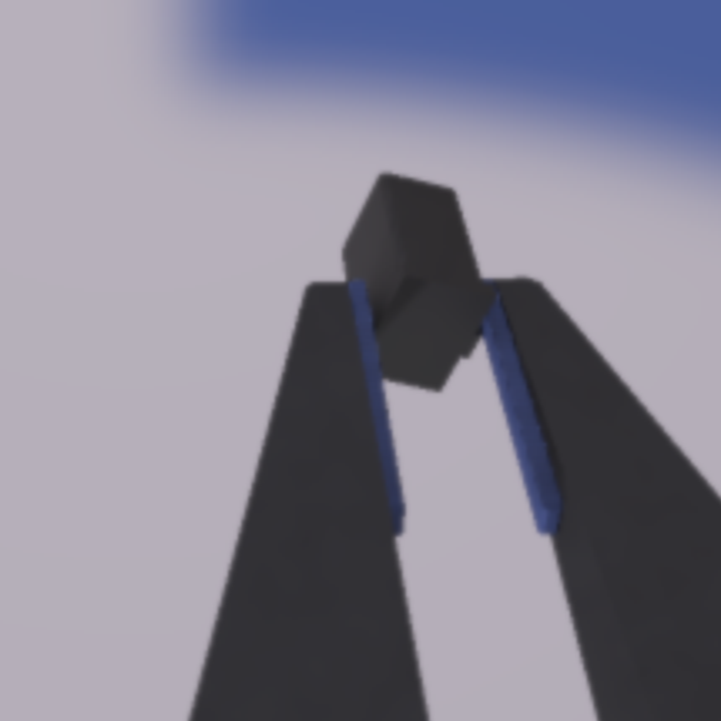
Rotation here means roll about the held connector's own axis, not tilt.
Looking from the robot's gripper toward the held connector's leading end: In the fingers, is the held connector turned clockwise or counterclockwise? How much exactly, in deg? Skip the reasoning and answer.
19.3° clockwise
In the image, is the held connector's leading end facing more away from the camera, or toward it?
away
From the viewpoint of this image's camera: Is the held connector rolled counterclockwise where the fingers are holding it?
no
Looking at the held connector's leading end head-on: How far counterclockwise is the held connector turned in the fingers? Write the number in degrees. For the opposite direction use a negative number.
19.3
